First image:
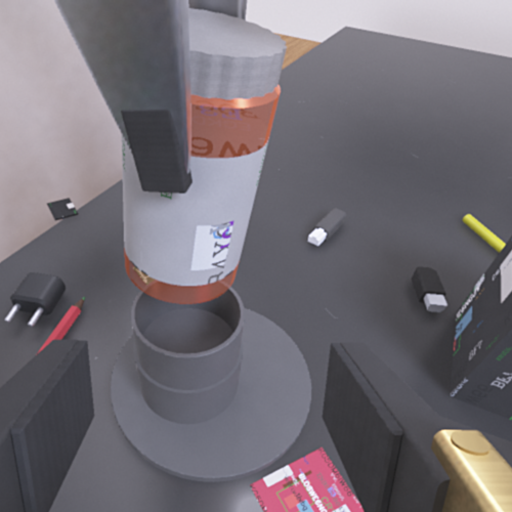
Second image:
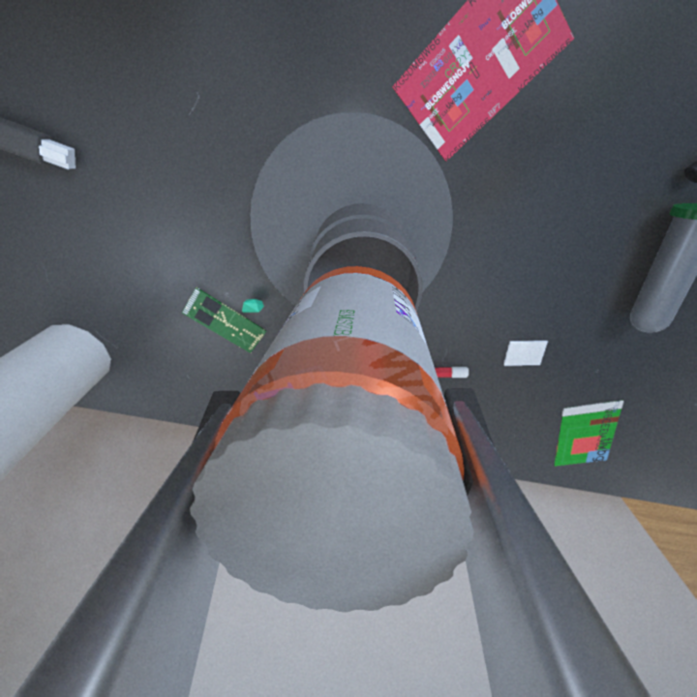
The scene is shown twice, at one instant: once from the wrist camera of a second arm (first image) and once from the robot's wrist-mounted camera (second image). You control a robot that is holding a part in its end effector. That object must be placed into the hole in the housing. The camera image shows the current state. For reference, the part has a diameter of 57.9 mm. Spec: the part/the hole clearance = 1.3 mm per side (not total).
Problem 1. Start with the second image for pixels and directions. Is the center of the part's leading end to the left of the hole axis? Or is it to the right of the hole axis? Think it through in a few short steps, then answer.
Leading end at (355, 325), hole at (362, 293)
Gap along the axis ≈ 29.0 mm
Pushed straight in, it lands at (355, 301)
Its miss has a component of 7.2 px to the left
Scale that way ≈ 1.82 px/mm
Offset = 7.2 / 1.82 = 4.0 mm
So: Left
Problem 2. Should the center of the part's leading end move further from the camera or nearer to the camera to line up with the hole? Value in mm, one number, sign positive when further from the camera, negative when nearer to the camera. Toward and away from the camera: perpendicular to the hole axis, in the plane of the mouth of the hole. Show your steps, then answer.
The second image: leading end at (355, 325), hole at (362, 293)
The first image: leading end at (181, 266), hole at (187, 310)
Let g be the gap along the axis, d the offset away from the second image's camera, and s the offset to the right in the second image
s ≈ -3.9 mm
In the second image it looks 15.3 mm out along the axis: 0.39 g + 0.92 d + 0.03 s = 15.3
In the first image it looks 23.1 mm out along the axis: 0.66 g + 0.24 d - 0.71 s = 23.1
Solving: g = 29.2 mm, d = 4.4 mm
So: -4.4
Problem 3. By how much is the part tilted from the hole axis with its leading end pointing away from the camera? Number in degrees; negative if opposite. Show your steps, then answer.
Leading end at (355, 325)
50 mm back along its center line: (348, 381)
If it were straight, that would be at (356, 392)
The difference has a component of 11.0 px nearer to the camera
At about 2.25 px/mm, that's 11.0 / 2.25 = 4.9 mm
Its back end leans asin(4.9 / 50) = 6° that way, so its leading end points further from the camera
So: 6
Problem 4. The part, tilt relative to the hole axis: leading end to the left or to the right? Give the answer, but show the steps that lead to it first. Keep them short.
Leading end at (355, 325)
50 mm back along its center line: (348, 381)
If it were straight, that would be at (356, 392)
The difference has a component of 7.0 px to the left
At about 2.85 px/mm, that's 7.0 / 2.85 = 2.5 mm
Its back end leans asin(2.5 / 50) = 3° that way, so its leading end points to the right
So: Right
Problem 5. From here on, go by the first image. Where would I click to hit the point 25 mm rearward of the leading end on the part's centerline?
(185, 227)
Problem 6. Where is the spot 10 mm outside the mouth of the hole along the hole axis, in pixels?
(187, 298)
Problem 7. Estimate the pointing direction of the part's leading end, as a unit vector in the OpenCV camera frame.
[-0.15, 0.68, 0.72]
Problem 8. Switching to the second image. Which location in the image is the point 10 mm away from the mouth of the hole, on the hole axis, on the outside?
(363, 300)
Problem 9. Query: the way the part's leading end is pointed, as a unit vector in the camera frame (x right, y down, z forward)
[0.07, -0.44, 0.89]
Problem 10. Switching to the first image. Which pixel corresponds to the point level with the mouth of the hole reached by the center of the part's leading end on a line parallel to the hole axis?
(182, 303)
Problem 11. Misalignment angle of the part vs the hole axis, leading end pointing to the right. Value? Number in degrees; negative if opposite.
-6
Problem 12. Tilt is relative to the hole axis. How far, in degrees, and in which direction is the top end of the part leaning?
6° to the right
